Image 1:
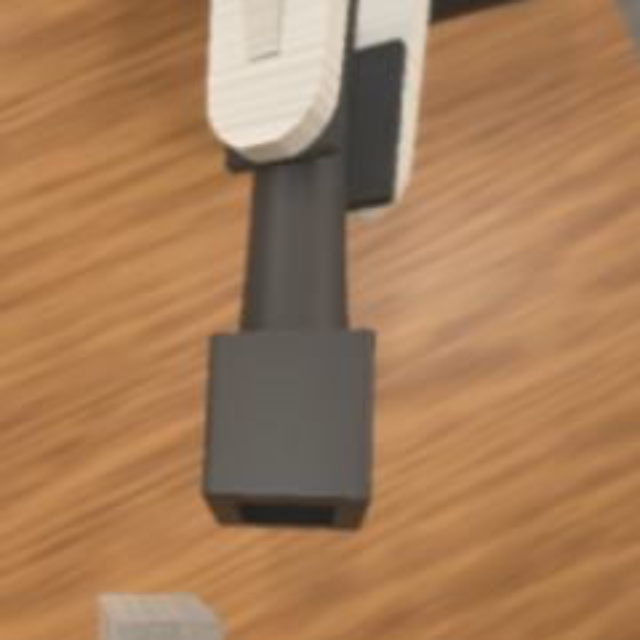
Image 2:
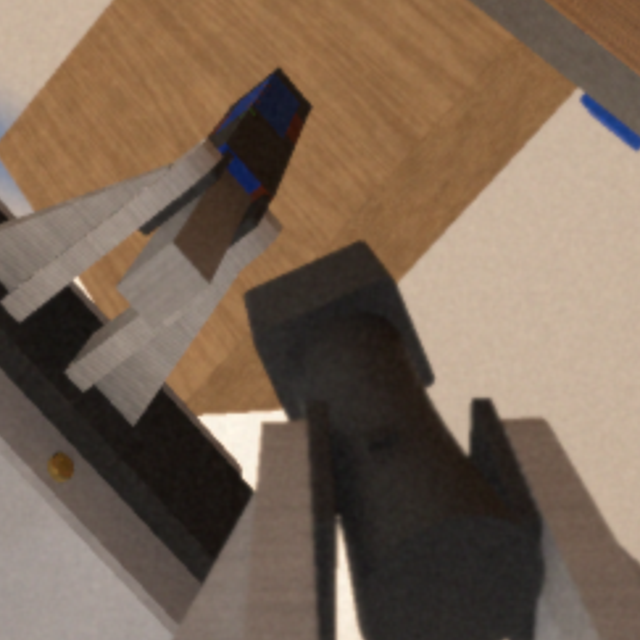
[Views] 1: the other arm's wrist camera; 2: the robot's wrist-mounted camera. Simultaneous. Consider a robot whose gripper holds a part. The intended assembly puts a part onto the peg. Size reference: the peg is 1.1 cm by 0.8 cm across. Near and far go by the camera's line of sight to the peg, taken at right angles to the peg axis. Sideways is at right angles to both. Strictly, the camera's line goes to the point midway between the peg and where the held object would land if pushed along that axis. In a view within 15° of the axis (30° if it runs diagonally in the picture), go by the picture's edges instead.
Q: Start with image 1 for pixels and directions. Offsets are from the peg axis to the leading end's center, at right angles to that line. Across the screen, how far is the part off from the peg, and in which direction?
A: 10.9 mm to the right
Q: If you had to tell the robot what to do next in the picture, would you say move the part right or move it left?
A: I'd say move it left.
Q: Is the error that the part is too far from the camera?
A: Yes
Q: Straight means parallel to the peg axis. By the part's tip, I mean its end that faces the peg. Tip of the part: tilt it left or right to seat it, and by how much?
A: Right by 2°
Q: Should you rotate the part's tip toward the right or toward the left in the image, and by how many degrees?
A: Toward the right, 2°
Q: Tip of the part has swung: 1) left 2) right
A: 1
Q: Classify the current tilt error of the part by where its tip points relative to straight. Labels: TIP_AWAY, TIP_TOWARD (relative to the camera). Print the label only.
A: TIP_TOWARD
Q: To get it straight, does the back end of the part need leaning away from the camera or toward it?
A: Toward the camera
